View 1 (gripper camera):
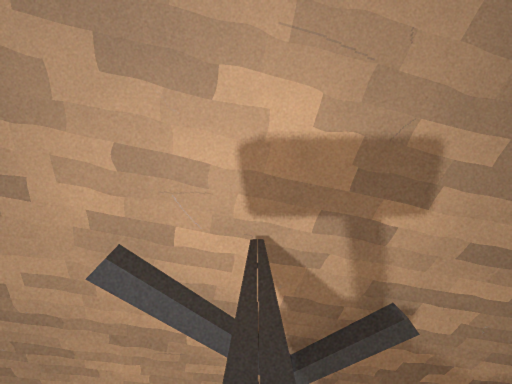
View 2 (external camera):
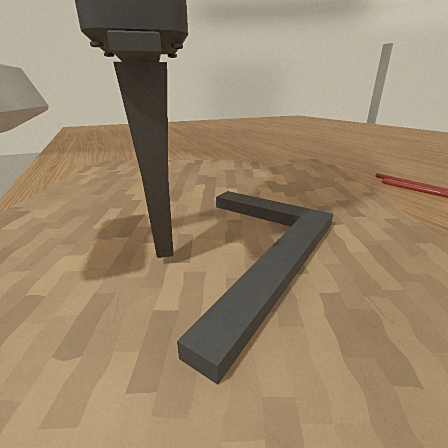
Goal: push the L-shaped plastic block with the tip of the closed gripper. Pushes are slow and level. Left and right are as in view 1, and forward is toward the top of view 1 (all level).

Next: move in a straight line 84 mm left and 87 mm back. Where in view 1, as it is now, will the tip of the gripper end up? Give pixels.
(134, 348)

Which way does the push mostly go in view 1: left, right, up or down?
left

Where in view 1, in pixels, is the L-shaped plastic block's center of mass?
(264, 336)

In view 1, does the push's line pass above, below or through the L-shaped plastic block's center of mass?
Above it

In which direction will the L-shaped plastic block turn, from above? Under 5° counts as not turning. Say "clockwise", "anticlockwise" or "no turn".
anticlockwise
